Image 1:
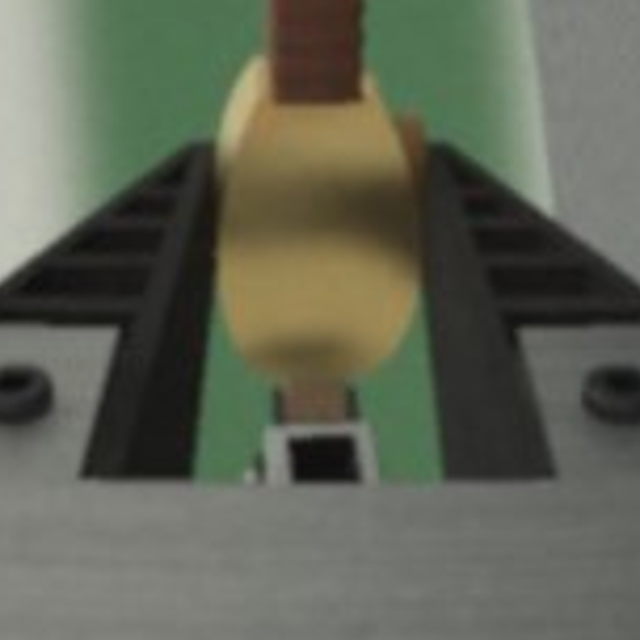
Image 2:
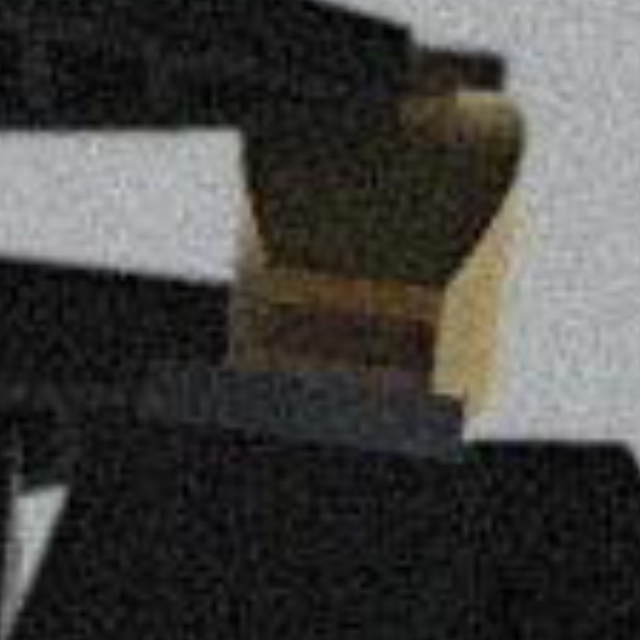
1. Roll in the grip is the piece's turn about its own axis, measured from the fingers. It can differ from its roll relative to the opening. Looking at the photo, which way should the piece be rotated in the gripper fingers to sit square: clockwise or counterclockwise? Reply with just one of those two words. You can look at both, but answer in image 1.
clockwise
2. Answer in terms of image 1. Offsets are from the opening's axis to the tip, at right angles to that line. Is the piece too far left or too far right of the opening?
left
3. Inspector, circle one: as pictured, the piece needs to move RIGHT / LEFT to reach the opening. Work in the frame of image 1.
Right
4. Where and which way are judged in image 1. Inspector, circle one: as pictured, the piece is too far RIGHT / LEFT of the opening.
Left
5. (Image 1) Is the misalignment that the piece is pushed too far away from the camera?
Yes
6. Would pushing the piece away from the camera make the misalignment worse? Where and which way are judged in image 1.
Yes
